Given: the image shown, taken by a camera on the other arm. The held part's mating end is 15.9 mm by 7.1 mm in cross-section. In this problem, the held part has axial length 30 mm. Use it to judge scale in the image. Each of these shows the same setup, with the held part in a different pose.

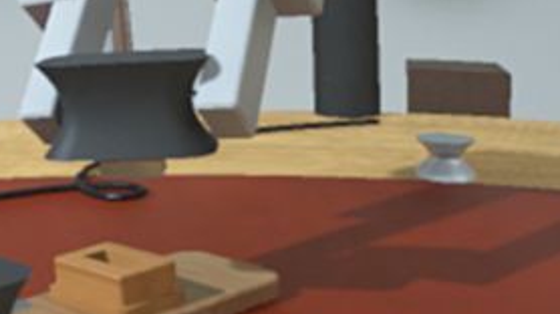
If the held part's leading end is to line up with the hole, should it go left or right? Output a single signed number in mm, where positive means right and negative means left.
-7
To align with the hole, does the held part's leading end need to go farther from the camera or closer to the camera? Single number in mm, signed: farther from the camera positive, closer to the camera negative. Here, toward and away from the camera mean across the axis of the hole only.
-5
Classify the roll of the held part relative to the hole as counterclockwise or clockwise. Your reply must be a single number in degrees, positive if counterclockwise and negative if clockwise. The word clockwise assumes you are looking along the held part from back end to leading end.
40.0
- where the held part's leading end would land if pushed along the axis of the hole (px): (140, 250)
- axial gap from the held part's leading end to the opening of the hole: 20 mm

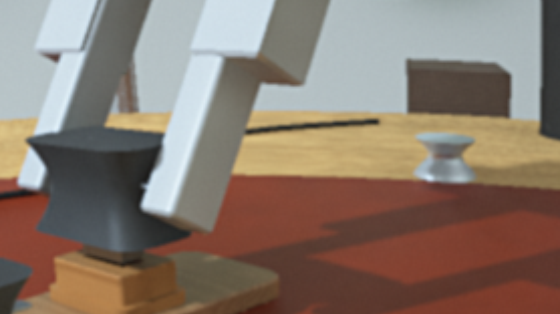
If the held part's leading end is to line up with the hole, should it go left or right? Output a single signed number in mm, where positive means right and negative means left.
0
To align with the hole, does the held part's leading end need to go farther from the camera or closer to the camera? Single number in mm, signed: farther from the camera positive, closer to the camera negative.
0
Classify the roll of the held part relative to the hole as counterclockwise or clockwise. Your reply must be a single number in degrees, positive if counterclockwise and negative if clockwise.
0.0
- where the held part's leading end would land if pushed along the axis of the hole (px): (113, 258)
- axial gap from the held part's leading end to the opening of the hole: 1 mm

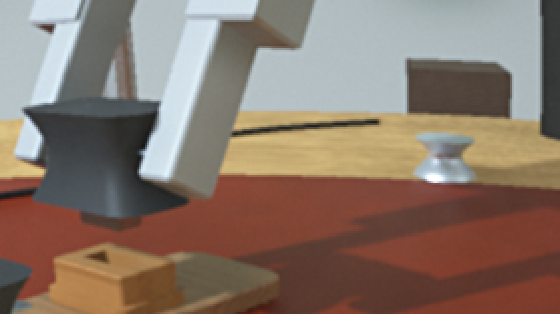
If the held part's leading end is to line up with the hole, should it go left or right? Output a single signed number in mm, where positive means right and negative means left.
0
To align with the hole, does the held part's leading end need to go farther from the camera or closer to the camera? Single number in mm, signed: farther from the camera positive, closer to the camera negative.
0
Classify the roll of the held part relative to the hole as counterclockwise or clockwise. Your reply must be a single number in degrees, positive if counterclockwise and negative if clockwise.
0.0
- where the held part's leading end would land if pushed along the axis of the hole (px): (113, 258)
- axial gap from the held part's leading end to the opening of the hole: 9 mm

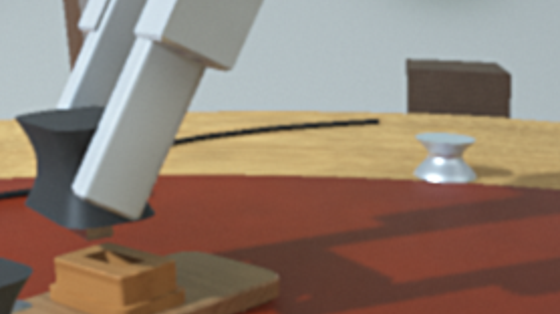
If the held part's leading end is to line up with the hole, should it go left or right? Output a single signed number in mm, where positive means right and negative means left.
6
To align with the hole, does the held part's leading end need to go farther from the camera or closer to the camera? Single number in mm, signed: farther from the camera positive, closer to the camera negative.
-6
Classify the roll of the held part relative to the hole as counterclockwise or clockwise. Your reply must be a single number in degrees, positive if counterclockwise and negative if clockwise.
-16.7
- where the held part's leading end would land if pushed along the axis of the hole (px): (91, 253)
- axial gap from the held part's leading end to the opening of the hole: 6 mm

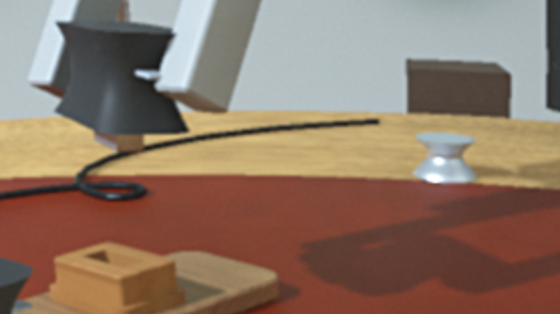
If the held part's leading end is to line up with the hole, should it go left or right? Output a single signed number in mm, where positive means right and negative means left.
-4
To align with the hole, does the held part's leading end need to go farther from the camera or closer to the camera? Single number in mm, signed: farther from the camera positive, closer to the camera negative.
-5
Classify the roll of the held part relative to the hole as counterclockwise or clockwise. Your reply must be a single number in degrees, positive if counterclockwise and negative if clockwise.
-18.5
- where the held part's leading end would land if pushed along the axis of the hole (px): (127, 252)
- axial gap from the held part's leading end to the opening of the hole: 28 mm

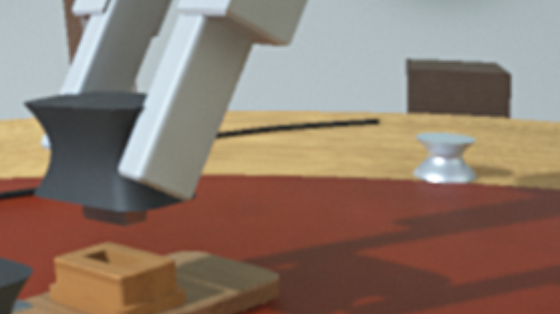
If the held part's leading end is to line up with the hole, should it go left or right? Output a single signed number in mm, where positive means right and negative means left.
-1
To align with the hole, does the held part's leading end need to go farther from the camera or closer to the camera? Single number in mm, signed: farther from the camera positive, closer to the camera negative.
2
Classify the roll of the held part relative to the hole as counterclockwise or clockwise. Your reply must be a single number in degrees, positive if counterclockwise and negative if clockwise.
2.8
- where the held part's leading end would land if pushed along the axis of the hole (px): (118, 259)
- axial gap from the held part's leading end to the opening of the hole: 11 mm

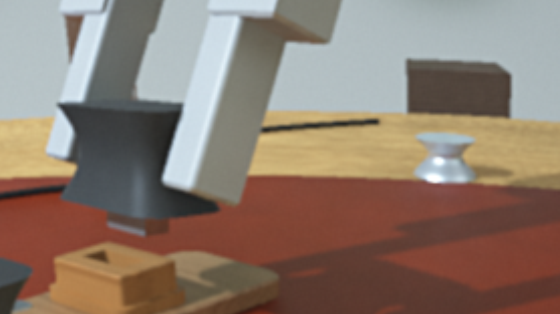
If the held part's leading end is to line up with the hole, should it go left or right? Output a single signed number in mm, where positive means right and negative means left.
-7
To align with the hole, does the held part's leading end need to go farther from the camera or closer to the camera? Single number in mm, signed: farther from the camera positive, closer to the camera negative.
10
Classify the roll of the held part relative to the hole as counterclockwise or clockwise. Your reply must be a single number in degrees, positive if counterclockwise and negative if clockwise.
-4.8
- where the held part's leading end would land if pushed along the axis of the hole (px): (140, 267)
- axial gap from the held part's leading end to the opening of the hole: 10 mm
